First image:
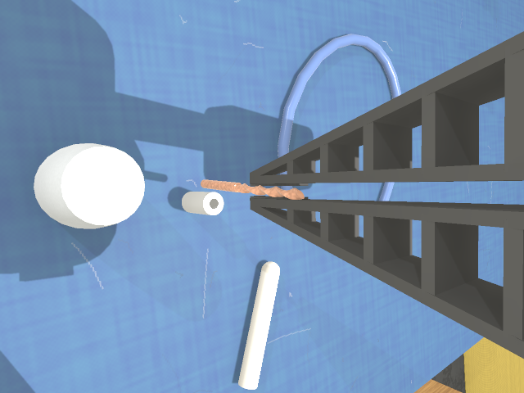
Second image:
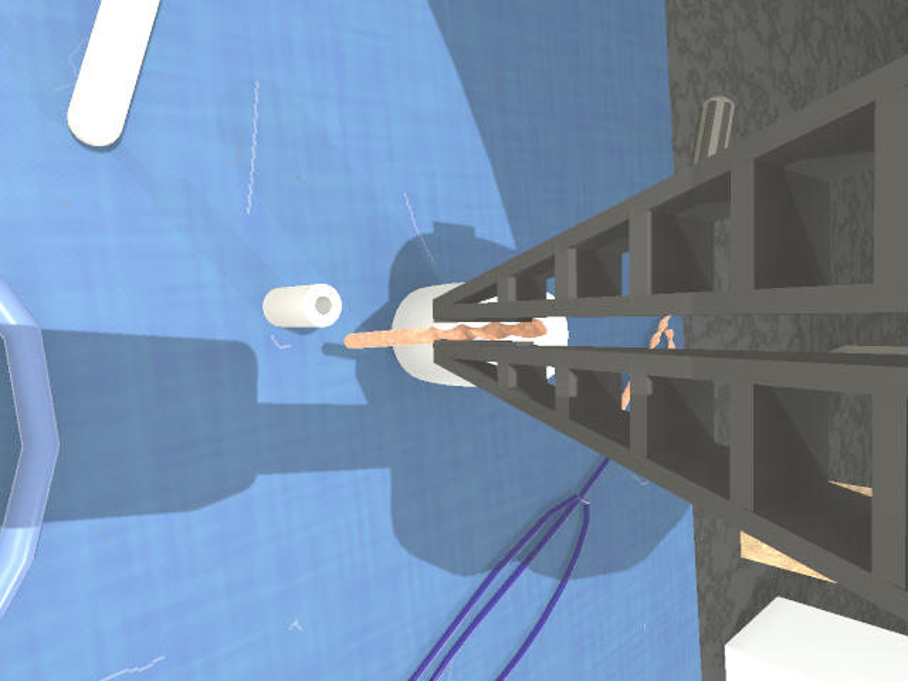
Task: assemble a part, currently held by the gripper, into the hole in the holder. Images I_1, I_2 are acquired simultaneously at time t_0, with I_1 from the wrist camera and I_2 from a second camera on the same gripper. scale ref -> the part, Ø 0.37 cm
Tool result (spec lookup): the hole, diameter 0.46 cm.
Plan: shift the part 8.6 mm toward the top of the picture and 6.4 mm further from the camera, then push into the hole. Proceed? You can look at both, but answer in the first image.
Not yet. That move goes the wrong way. Swing the part's rear end 3° toward the top of the picture, pivoting on its leading end. Shift the part 8.6 mm toward the bottom of the picture and 6.4 mm further from the camera. Then push it straight in.
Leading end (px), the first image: (204, 183)
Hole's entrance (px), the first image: (214, 203)
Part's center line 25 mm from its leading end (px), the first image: (234, 187)
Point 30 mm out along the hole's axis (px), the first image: (252, 206)
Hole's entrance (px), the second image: (323, 305)
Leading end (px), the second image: (349, 341)
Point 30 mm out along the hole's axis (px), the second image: (395, 301)
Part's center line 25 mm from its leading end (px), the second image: (411, 336)
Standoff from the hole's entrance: 2.2 mm
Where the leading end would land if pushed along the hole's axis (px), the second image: (345, 341)
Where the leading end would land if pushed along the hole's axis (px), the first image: (201, 183)
